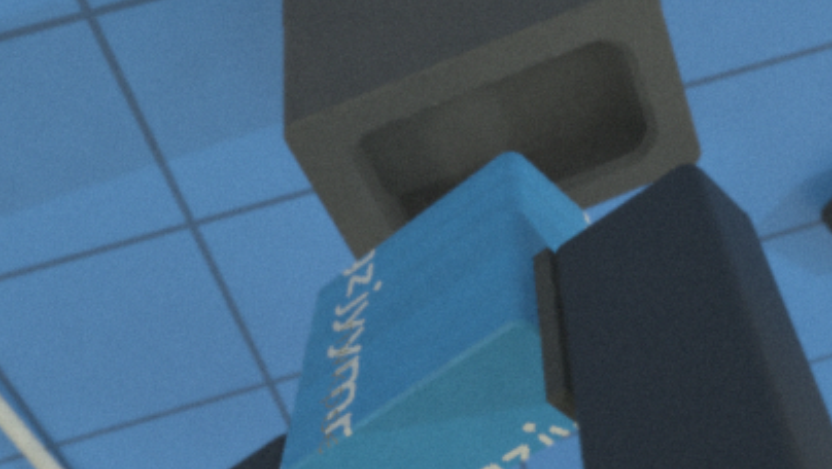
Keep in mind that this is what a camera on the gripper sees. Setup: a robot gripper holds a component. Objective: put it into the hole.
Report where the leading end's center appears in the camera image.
(449, 258)

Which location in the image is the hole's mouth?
(505, 148)

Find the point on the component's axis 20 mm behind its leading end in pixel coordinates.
(443, 425)

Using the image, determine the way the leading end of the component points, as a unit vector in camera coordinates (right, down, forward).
[0.00, -0.47, 0.88]

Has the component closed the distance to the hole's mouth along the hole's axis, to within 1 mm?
no

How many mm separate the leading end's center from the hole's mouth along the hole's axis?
11.8 mm

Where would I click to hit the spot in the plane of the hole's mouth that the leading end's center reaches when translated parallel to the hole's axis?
(433, 184)

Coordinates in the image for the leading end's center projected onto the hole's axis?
(530, 218)

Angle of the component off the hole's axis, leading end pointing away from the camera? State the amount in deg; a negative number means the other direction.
4

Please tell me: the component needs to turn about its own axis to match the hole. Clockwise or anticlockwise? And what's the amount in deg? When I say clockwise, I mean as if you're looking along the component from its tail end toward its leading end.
clockwise, 23°

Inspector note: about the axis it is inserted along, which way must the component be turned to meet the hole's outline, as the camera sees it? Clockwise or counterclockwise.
clockwise

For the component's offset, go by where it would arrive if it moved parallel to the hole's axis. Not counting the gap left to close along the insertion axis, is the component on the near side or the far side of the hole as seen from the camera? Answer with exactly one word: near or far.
far

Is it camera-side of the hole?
No.

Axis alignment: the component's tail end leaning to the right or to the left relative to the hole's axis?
left

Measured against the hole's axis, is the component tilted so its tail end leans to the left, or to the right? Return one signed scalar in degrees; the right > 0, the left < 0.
-10

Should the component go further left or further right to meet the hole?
right

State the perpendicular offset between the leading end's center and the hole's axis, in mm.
9.1 mm
